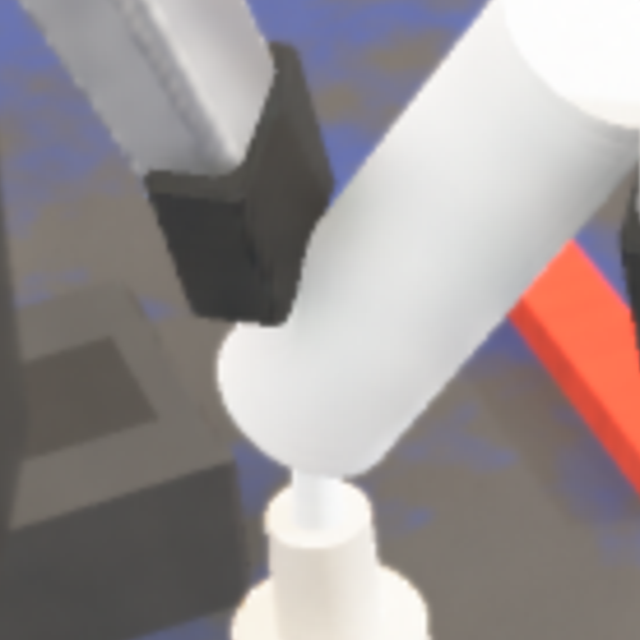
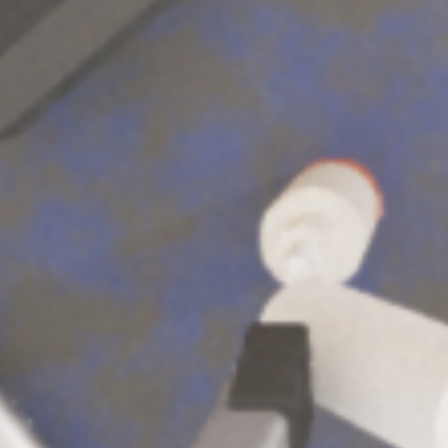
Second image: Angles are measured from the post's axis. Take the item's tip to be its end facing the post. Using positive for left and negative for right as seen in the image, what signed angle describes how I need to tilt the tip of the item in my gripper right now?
-34°
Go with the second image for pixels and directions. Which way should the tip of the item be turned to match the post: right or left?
Right
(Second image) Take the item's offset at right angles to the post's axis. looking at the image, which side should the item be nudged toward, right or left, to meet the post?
left
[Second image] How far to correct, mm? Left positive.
2.5 mm
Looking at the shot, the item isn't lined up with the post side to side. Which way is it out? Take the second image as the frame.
Right
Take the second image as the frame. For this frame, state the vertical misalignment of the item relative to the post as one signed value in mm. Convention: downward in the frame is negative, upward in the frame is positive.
-6.7 mm
